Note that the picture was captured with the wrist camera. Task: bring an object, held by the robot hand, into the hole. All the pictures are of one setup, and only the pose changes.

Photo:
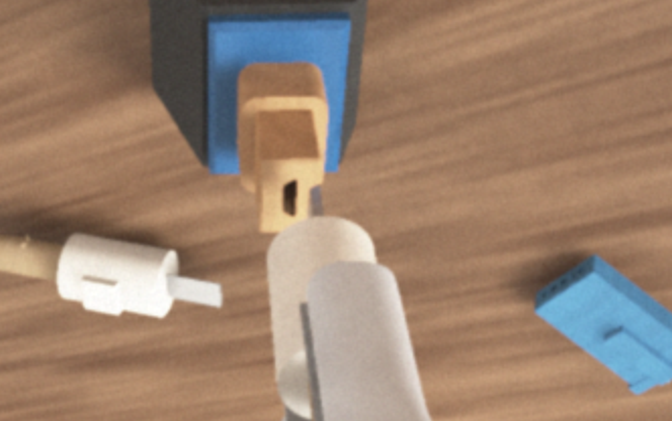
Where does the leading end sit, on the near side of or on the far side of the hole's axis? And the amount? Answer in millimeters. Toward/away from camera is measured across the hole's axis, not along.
3.9 mm to the near side
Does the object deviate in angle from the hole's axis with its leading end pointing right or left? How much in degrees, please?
0.5° right
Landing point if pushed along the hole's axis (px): x=308, y=172
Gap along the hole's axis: 5.8 mm

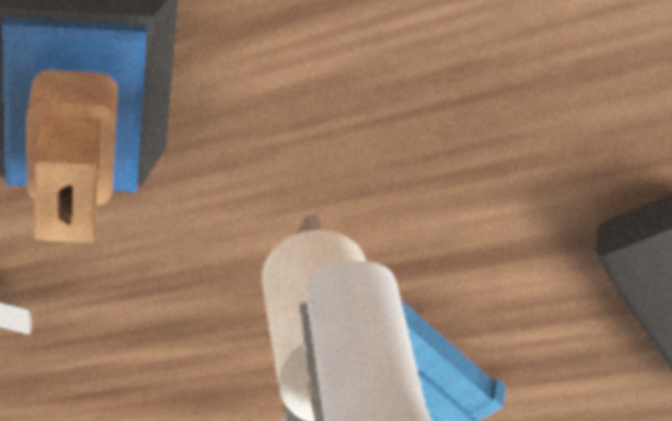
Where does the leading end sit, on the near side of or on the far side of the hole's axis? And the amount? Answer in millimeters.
3.5 mm to the far side
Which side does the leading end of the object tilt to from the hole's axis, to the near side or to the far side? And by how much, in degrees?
5.4° to the far side
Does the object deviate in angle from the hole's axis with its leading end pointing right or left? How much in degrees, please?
0.8° left
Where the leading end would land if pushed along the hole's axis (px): x=301, y=218
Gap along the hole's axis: 2.2 mm

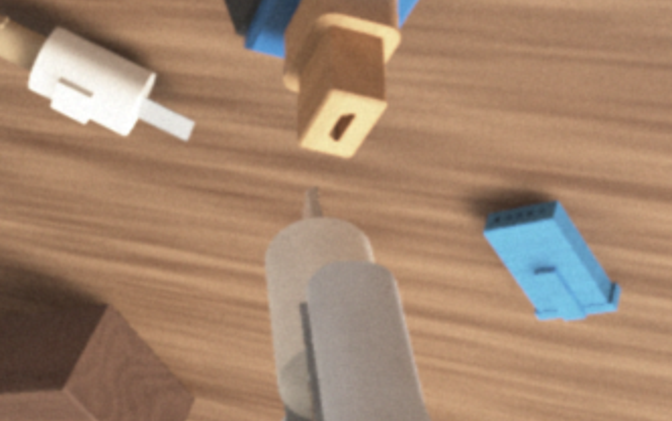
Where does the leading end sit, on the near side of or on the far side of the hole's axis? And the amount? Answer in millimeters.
0.3 mm to the far side
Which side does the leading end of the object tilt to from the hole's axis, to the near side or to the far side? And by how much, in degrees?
15.9° to the far side
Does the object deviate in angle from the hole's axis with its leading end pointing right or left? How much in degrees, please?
6.3° left
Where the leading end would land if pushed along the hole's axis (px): x=309, y=128
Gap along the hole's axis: 11.7 mm

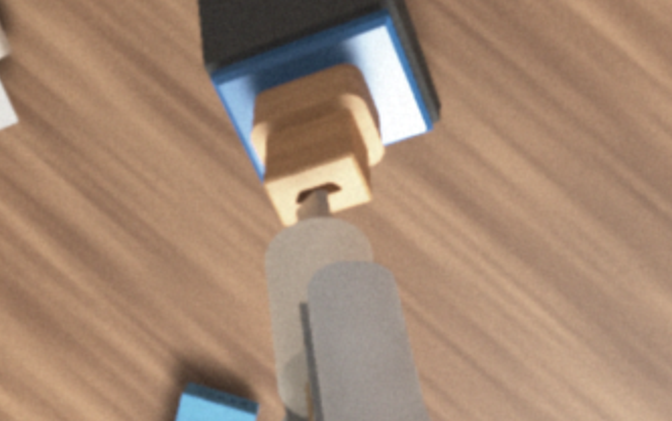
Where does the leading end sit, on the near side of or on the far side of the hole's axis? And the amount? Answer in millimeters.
1.2 mm to the near side
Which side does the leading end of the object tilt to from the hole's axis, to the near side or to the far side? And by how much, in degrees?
4.0° to the near side
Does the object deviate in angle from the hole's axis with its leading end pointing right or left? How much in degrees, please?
5.8° left
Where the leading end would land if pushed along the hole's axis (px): x=309, y=184
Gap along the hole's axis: 3.9 mm

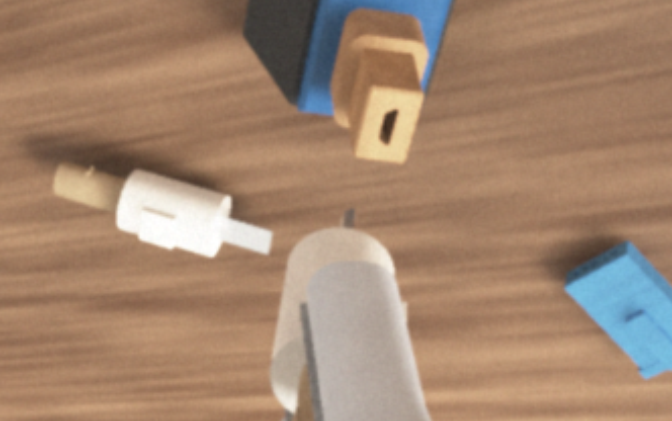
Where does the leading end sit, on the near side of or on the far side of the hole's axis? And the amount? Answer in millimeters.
3.0 mm to the near side
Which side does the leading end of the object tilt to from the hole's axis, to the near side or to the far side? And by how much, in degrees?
6.2° to the far side
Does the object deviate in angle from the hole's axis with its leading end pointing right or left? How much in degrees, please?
6.2° right
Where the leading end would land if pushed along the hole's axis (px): x=332, y=117
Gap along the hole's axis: 24.8 mm
